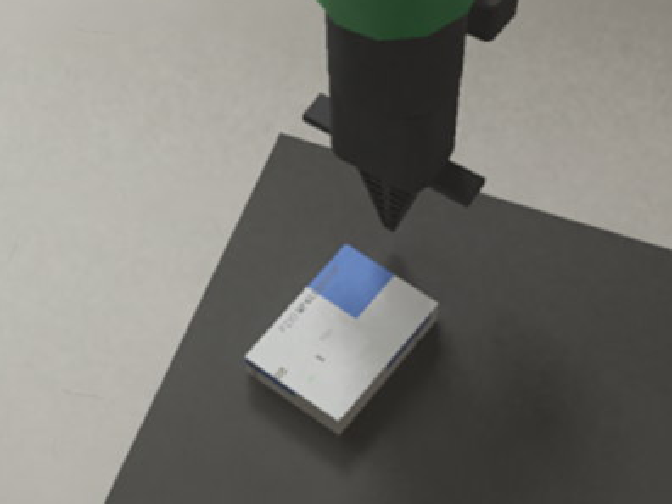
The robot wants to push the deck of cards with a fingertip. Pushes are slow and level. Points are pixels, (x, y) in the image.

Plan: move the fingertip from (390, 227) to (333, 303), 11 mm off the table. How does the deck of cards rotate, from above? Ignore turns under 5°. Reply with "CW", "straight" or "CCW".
CCW
